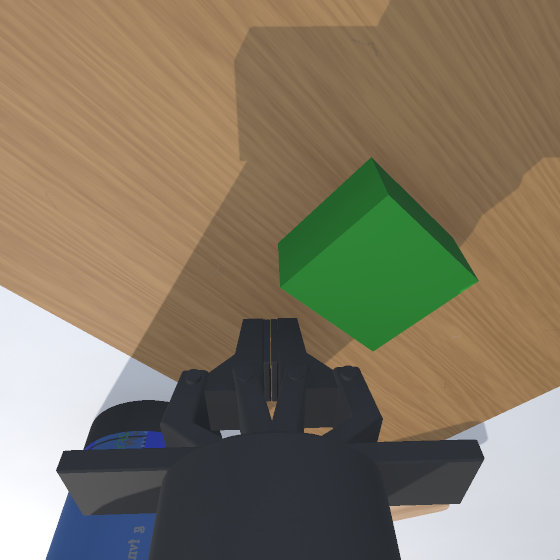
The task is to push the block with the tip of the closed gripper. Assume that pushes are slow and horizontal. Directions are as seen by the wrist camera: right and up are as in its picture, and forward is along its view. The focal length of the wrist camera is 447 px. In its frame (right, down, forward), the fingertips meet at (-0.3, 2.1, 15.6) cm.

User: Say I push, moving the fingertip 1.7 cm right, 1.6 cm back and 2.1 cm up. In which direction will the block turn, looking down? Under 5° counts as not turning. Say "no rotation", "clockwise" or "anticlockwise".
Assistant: clockwise

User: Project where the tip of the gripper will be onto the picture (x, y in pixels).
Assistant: (322, 277)

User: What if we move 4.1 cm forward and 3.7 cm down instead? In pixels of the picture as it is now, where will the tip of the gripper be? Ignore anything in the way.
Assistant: (272, 410)

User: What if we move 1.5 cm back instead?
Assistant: (269, 345)
